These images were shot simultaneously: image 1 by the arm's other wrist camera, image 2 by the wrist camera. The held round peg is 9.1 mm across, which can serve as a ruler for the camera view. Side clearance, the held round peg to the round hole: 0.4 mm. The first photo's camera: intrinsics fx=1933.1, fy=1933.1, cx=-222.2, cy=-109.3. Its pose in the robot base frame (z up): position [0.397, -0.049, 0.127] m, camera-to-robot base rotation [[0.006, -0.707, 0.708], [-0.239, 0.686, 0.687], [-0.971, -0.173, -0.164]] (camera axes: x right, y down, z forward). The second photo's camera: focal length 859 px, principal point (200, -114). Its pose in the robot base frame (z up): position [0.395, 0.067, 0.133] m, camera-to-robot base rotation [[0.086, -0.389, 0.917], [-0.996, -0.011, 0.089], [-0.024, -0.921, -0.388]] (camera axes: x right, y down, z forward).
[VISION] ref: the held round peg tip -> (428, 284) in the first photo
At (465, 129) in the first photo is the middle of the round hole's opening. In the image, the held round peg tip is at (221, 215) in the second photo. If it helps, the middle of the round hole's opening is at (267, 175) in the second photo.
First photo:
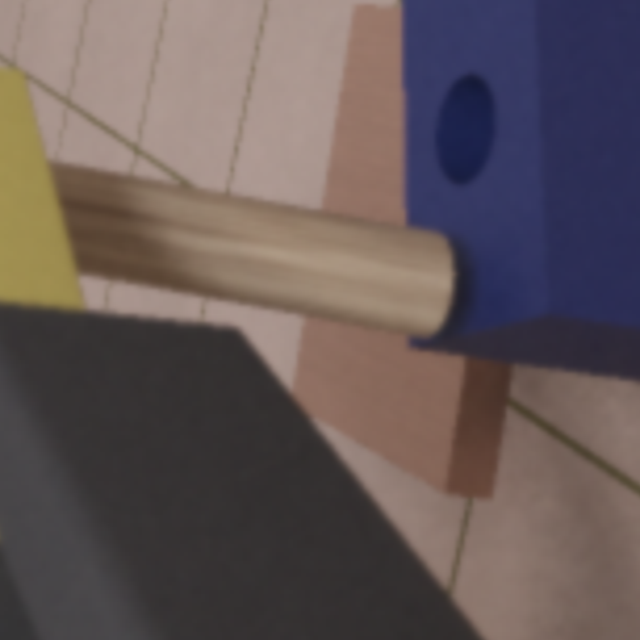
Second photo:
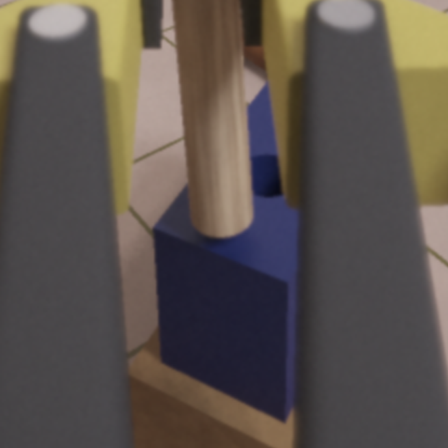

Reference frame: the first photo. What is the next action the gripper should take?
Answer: Tilt the held round peg's back end 5.3° closer to the camera, pivoting on its tip. Shift the held round peg 14 mm up in the image and 3 mm farther from the camera. Then push it straight in.
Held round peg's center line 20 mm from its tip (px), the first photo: (204, 243)
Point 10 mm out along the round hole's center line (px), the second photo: (268, 124)
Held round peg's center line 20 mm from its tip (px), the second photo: (212, 95)
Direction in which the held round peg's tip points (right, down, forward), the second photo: [0.07, 0.95, 0.31]
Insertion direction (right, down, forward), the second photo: [0.02, 0.92, 0.39]
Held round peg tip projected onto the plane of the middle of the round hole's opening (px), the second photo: (222, 232)
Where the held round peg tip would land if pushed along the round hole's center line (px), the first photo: (464, 290)
